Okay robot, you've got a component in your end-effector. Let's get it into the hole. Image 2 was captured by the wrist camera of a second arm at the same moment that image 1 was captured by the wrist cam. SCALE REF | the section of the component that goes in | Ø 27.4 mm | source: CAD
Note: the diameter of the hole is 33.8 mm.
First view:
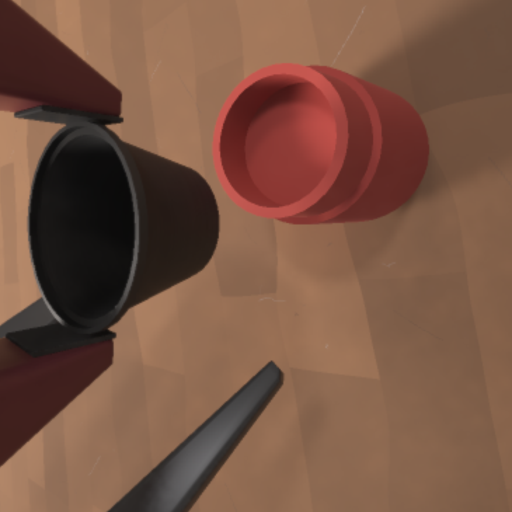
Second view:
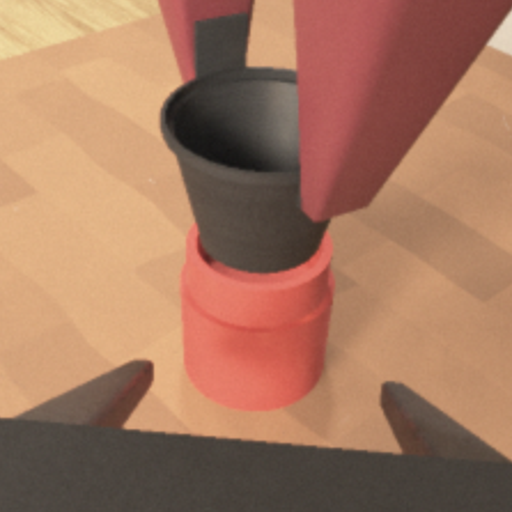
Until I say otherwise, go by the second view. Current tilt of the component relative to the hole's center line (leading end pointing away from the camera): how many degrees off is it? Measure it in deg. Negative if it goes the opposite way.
0
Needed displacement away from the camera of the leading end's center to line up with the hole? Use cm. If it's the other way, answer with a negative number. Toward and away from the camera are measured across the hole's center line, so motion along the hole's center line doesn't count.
2.41
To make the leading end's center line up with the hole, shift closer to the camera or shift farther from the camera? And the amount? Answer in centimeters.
2.41 cm farther
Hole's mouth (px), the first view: (271,141)
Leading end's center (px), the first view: (176,221)
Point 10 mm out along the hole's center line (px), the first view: (246,137)
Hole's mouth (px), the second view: (259,242)
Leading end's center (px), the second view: (260,234)
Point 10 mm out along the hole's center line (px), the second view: (260,211)
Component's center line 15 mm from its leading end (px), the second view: (263,177)
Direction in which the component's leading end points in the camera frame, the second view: [-0.04, 0.69, 0.72]
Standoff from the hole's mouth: 2.08 cm
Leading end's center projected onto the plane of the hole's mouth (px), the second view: (257,303)
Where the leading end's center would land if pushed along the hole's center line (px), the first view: (230,219)
